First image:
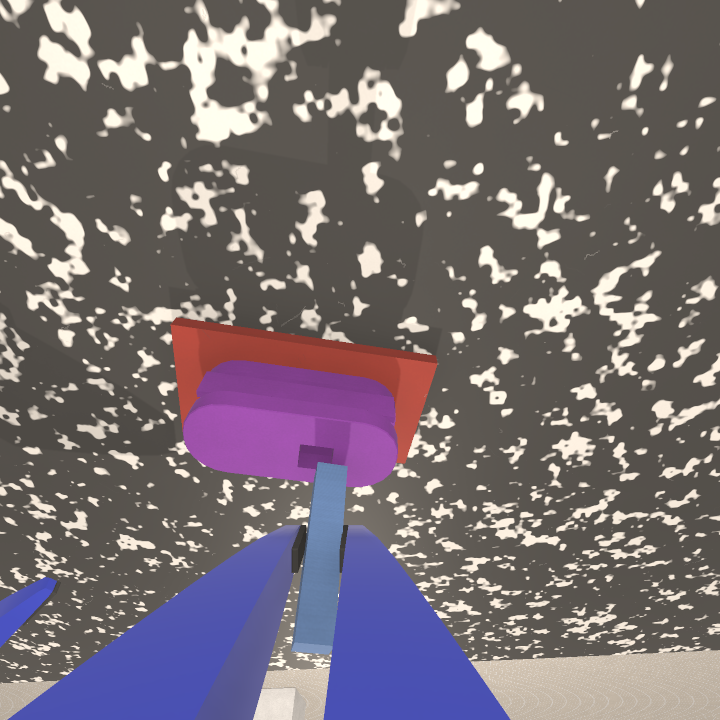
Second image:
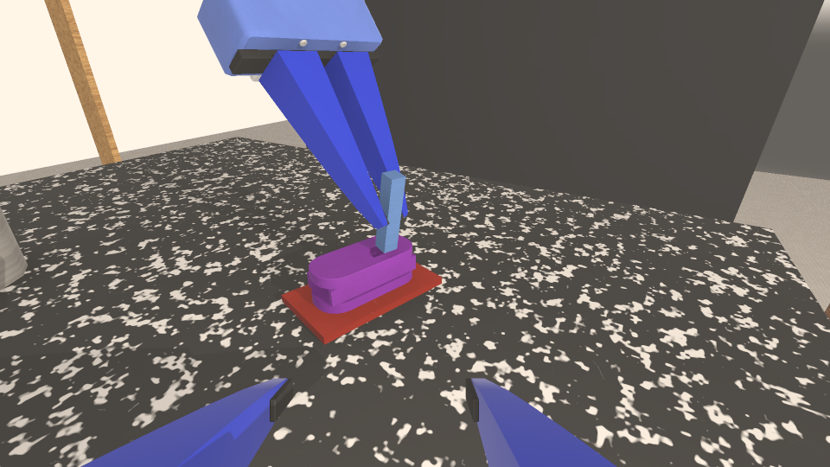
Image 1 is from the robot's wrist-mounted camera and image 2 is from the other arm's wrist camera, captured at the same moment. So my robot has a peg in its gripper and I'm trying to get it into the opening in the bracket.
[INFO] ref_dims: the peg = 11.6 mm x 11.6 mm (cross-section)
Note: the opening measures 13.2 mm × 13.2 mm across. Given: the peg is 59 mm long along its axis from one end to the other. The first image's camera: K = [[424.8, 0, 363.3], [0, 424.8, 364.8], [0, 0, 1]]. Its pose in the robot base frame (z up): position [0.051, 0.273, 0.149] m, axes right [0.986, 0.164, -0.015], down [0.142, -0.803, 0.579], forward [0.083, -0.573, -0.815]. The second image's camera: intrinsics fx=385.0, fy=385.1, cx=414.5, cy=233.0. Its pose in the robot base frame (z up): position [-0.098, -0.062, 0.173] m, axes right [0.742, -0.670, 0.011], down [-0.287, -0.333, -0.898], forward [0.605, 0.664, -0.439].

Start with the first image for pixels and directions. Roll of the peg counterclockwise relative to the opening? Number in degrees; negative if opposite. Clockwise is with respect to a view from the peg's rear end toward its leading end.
-3
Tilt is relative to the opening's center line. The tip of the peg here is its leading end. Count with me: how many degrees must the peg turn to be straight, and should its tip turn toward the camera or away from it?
10 degrees, away from the camera.
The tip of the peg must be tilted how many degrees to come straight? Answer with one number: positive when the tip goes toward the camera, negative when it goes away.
-10°
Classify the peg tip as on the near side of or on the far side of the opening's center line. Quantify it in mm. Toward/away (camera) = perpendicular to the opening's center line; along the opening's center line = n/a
3.9 mm to the far side
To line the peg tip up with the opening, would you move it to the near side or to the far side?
Near side
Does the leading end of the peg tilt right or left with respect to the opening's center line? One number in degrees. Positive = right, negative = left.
0
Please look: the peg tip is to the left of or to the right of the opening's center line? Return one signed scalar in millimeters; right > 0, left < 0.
+6.6
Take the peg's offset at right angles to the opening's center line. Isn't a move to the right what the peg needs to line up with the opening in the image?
No
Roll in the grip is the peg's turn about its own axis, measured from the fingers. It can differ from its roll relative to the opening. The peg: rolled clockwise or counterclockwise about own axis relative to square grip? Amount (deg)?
12 degrees clockwise
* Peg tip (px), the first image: (330, 471)
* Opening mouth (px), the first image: (315, 458)
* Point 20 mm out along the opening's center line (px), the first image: (309, 500)
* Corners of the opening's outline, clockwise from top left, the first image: (300, 444), (334, 448), (330, 471), (297, 467)
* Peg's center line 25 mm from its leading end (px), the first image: (324, 534)
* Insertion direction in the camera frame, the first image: [0.02, -0.58, 0.82]
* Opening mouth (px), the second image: (376, 251)
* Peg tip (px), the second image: (386, 247)
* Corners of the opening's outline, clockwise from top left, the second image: (363, 250), (377, 245), (388, 251), (374, 257)
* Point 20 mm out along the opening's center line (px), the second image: (375, 227)
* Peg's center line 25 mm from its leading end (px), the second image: (389, 218)
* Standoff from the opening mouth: 2.7 mm
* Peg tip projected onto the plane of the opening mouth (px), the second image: (386, 250)
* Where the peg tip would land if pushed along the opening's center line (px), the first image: (331, 466)
